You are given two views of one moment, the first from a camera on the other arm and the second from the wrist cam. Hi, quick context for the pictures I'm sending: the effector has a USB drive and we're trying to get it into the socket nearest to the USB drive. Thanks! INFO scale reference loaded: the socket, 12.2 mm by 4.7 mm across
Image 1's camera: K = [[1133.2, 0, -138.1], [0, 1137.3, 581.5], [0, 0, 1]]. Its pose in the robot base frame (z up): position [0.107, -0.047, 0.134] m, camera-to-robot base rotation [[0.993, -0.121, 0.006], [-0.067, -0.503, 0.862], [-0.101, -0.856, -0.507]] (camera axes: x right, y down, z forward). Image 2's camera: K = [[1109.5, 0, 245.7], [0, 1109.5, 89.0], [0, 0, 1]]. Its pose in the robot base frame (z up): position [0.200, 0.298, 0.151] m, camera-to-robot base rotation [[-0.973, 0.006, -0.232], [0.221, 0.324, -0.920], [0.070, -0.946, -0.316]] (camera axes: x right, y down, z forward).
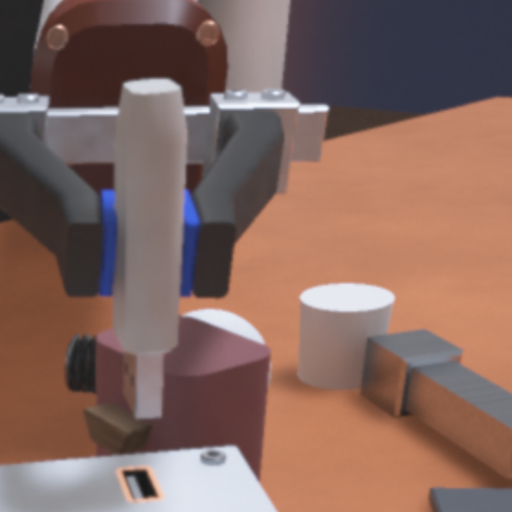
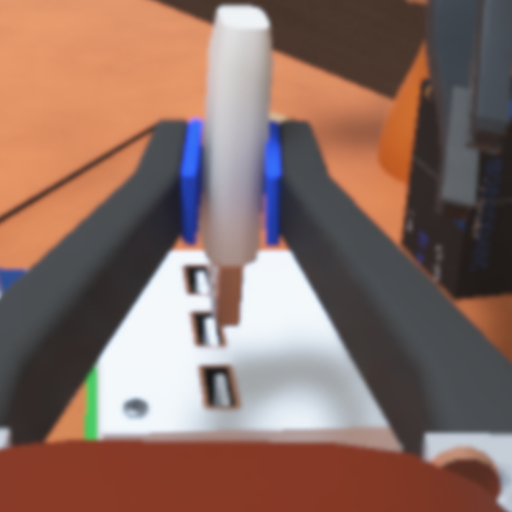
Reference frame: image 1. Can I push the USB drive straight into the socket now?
Yes. It's lined up and straight, so push it straight in.
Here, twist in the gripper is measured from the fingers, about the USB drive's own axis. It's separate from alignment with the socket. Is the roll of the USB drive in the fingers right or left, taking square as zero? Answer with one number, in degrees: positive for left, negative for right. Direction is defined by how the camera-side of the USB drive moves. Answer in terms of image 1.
-8
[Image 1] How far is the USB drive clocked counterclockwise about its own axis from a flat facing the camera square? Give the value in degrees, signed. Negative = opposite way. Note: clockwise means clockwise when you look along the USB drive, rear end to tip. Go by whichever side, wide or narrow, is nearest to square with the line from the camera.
+11
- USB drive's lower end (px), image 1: (141, 405)
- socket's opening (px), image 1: (139, 483)
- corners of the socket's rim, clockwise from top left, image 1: (120, 470), (146, 468), (159, 498), (132, 500)
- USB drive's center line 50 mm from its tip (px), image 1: (151, 96)
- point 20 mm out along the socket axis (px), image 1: (142, 378)
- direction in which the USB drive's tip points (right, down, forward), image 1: [0.10, 0.85, 0.51]
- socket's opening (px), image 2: (218, 386)
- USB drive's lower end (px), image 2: (223, 309)
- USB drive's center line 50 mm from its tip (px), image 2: (242, 25)
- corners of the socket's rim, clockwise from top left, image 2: (201, 366), (227, 366), (235, 406), (208, 407)
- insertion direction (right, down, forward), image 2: [-0.07, 0.95, 0.32]
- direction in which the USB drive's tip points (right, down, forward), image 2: [-0.07, 0.95, 0.31]
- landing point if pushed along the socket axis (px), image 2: (218, 386)
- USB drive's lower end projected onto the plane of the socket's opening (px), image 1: (139, 483)
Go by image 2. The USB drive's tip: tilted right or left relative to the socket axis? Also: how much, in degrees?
0 degrees
